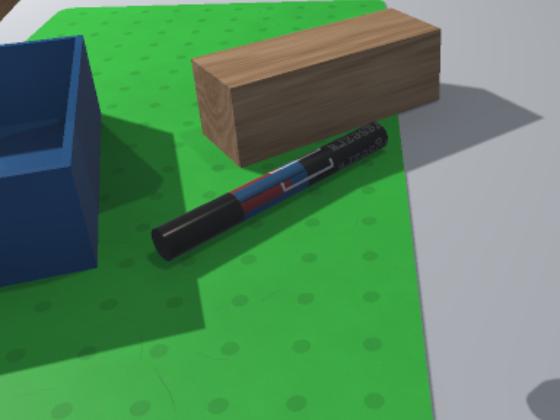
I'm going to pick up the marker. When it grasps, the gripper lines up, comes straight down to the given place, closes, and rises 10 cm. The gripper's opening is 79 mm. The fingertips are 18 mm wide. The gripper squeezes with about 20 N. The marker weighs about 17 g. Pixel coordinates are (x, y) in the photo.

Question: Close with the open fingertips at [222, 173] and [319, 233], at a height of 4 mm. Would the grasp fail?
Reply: No.
